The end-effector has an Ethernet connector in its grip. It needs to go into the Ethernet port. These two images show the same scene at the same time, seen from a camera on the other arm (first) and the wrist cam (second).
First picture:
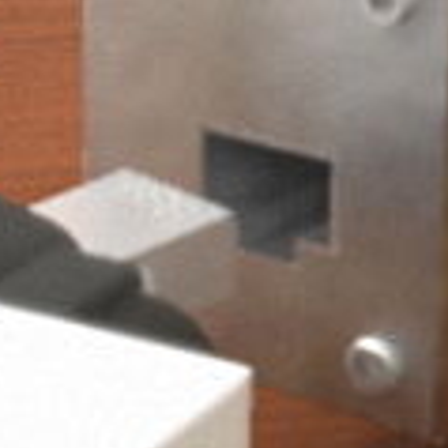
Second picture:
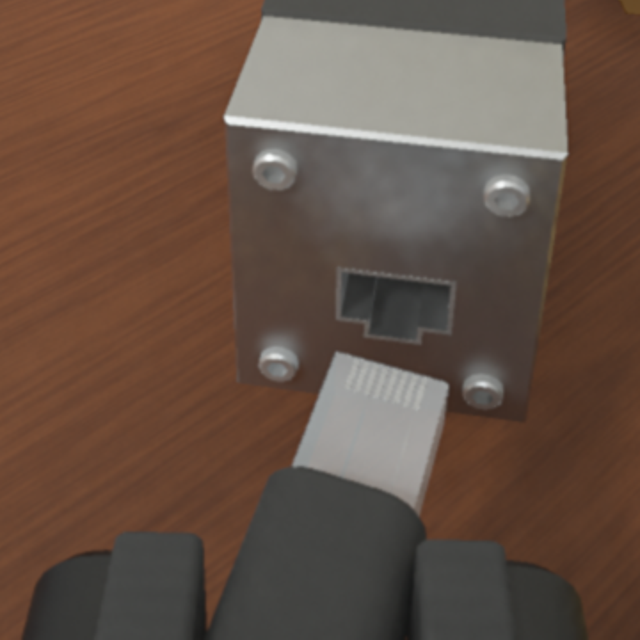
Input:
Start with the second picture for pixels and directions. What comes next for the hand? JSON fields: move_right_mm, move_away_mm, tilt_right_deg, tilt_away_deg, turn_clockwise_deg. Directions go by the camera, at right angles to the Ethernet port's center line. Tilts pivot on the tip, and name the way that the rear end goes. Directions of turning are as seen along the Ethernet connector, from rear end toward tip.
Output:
{"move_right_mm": -0.8, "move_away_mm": 0.9, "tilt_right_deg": 9, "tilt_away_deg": -2, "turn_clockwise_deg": -1}
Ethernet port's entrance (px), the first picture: (267,187)
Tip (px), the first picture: (181,229)
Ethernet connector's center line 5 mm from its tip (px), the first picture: (132,250)
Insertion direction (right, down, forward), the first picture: [0.67, -0.38, 0.63]
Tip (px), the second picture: (390,387)
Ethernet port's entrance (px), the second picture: (394,301)
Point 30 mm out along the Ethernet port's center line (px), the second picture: (358,561)
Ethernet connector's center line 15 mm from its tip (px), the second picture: (346,522)
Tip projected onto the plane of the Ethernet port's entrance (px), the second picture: (402,296)
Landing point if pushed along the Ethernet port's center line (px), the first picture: (275,179)
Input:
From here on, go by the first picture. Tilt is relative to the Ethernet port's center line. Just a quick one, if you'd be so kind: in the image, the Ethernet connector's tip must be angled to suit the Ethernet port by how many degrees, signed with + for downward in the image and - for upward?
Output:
-4°
